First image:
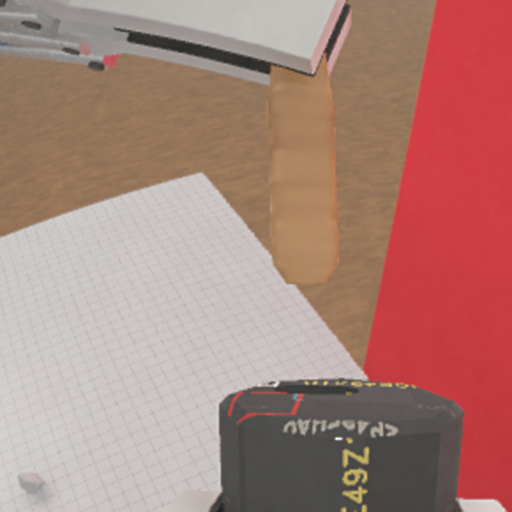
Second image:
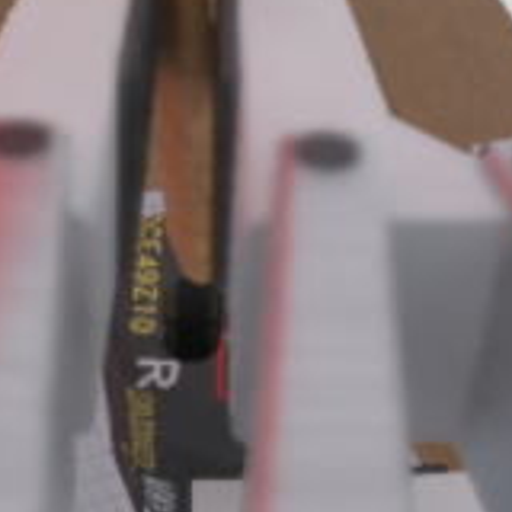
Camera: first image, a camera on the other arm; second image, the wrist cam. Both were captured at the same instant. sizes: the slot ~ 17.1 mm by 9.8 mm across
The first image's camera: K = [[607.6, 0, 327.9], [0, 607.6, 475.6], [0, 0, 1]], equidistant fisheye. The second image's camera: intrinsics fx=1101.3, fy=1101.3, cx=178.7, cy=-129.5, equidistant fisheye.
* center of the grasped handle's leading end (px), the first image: (306, 283)
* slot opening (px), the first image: (316, 389)
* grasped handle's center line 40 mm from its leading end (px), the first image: (300, 89)
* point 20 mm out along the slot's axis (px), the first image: (318, 289)
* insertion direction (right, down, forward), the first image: [-0.02, 0.95, 0.32]
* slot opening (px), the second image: (191, 318)
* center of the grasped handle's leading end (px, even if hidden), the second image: (194, 259)
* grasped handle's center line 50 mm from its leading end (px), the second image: (186, 33)
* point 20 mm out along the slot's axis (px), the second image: (193, 251)
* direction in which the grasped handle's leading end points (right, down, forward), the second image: [0.03, 0.78, 0.63]
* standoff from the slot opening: 21.2 mm
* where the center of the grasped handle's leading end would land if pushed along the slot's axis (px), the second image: (192, 330)
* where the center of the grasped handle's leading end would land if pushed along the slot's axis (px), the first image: (304, 389)
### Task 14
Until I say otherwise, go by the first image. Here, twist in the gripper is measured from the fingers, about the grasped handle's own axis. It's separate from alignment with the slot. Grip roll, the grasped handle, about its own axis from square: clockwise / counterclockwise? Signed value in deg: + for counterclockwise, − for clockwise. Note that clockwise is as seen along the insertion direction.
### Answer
22
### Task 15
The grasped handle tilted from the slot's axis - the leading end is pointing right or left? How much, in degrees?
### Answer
right, 3 degrees
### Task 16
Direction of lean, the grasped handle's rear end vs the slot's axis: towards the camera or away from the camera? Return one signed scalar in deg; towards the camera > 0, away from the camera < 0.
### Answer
-2
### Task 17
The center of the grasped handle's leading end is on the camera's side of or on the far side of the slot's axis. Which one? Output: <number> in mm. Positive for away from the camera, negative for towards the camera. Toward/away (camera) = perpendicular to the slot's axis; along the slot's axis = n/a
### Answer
-0.1
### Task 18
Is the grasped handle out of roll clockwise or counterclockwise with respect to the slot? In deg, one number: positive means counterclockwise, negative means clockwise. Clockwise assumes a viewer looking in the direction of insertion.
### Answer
22
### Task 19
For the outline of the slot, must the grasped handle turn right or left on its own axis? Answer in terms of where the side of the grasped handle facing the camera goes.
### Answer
left
